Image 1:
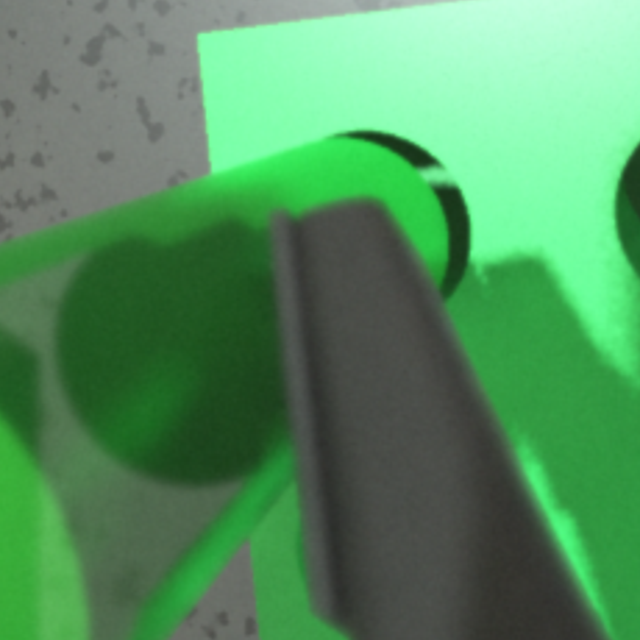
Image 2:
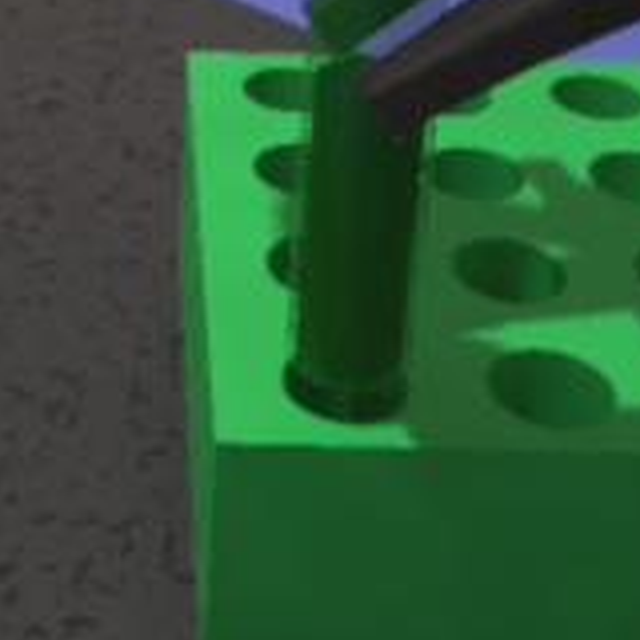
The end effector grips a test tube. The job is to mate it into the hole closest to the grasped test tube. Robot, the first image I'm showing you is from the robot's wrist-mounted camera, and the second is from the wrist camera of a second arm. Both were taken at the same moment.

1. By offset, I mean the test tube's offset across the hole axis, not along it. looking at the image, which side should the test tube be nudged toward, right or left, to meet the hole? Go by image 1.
right
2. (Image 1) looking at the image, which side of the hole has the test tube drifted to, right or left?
left
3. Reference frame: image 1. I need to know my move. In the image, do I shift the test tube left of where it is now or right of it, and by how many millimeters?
Right of it, 1 mm
